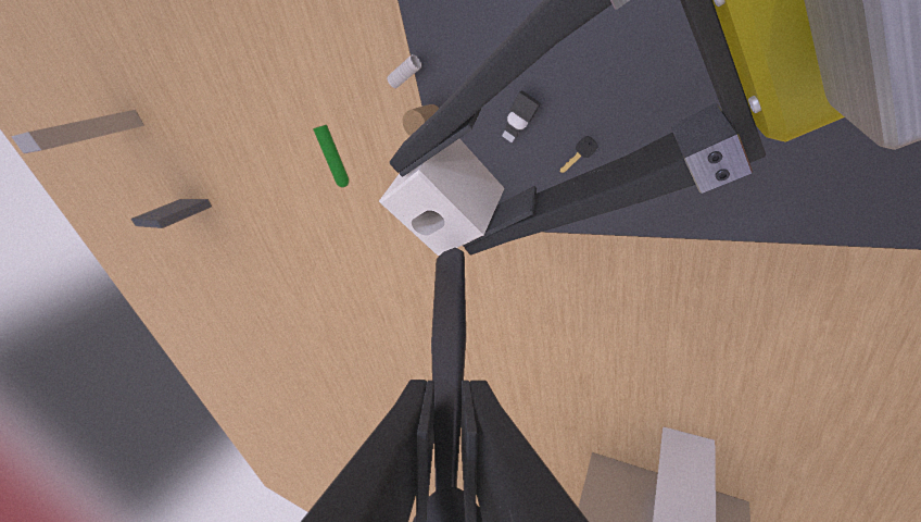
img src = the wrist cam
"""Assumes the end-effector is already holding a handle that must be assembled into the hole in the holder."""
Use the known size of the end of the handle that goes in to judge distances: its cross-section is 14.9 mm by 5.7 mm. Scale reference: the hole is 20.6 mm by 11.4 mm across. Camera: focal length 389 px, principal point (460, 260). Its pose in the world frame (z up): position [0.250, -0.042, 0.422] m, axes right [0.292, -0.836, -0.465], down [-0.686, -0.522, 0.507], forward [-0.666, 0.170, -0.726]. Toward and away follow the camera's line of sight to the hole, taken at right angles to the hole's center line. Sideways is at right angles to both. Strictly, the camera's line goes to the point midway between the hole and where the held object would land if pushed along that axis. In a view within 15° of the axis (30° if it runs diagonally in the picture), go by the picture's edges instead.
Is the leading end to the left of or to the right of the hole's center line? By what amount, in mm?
16.2 mm right
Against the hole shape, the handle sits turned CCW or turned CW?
CW
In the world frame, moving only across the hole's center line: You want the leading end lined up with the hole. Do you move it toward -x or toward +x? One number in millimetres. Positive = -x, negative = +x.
-9.1
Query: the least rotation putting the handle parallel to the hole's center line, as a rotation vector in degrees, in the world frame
[-17, -12, -6]
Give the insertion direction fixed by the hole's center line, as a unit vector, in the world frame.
[0.19, 0.20, -0.96]
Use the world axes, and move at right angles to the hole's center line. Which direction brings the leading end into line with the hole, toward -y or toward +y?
+y
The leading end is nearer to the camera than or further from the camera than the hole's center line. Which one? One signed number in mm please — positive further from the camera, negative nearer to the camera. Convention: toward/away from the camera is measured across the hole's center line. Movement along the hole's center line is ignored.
+7.3
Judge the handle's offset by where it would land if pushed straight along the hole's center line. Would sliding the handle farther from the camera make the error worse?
Yes
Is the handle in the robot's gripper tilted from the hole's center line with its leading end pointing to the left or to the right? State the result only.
Left
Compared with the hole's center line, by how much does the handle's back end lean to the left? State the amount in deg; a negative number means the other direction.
-15.4
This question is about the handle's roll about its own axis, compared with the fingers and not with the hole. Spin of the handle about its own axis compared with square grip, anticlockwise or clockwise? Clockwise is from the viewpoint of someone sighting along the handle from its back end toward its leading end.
Anticlockwise
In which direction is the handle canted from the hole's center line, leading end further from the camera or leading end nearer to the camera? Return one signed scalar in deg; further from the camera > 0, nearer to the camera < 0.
+15.4
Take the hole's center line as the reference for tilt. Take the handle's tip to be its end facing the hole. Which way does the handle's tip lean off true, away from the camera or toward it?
Away
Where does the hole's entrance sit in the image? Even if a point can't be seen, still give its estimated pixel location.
(427, 223)
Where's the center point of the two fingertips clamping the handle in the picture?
(447, 411)
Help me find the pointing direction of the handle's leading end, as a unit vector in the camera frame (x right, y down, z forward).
[-0.01, -0.66, 0.75]
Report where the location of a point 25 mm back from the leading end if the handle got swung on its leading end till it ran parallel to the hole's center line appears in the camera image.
(430, 291)
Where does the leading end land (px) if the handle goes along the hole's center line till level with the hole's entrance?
(452, 247)
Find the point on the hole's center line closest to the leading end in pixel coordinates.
(425, 227)
